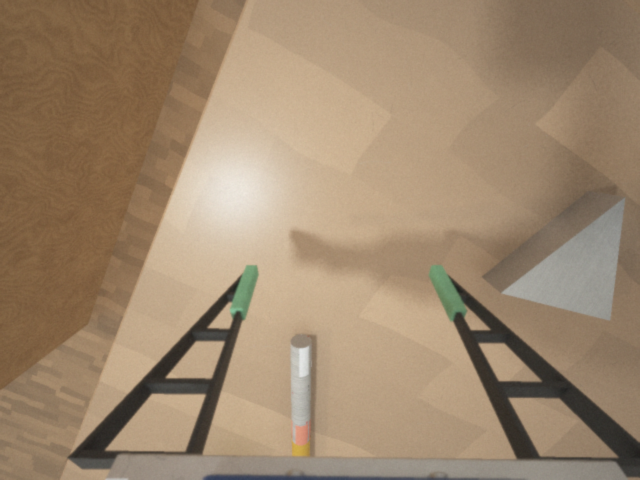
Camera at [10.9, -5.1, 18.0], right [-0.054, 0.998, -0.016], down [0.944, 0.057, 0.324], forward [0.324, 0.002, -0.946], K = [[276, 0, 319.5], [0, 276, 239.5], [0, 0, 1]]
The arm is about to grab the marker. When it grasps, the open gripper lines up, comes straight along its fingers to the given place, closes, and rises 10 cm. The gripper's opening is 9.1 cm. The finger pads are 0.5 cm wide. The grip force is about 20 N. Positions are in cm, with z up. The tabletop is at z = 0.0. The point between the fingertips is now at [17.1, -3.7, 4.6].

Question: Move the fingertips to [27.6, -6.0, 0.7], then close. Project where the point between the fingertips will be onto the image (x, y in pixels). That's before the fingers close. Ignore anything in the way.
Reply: [299, 368]

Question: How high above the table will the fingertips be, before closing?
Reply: 0.7 cm

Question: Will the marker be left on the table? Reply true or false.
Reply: false
